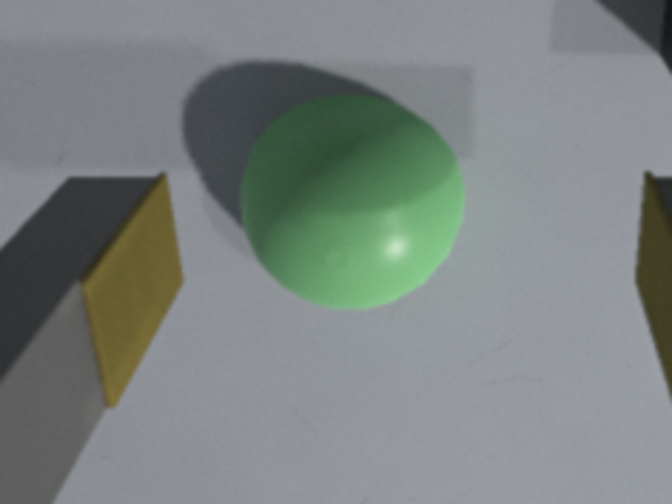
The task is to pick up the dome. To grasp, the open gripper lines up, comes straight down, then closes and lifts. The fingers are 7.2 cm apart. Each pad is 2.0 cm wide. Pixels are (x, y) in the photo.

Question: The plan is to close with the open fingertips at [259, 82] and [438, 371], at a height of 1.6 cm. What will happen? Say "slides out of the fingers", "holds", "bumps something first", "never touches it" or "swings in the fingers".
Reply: slides out of the fingers
